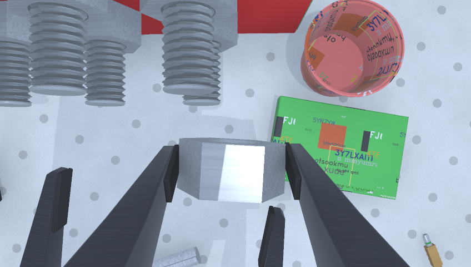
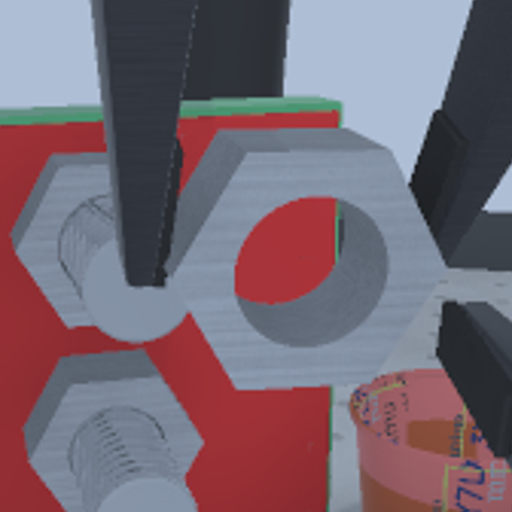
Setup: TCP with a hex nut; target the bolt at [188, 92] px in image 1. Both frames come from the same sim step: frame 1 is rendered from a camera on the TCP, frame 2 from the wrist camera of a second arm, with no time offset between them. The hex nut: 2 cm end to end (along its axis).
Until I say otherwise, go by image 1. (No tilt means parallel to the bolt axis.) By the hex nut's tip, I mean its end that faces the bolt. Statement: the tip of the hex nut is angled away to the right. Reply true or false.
true
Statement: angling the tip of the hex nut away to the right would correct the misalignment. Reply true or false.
false
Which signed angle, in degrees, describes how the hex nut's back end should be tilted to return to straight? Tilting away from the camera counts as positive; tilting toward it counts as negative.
-3°
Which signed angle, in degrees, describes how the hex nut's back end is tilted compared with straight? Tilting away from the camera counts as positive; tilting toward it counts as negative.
+3°
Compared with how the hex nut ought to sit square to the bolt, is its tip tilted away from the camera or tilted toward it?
Toward it
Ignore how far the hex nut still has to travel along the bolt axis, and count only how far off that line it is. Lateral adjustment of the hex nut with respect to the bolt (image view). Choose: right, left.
Left
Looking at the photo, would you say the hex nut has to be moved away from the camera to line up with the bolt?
Yes
